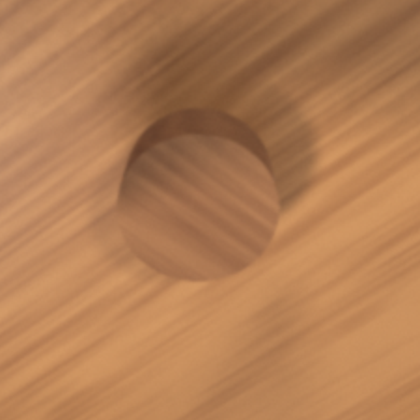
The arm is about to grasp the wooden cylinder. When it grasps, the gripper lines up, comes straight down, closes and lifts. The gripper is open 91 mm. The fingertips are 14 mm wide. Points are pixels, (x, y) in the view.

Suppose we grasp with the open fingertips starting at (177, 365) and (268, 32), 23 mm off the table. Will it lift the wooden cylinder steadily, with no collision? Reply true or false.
false
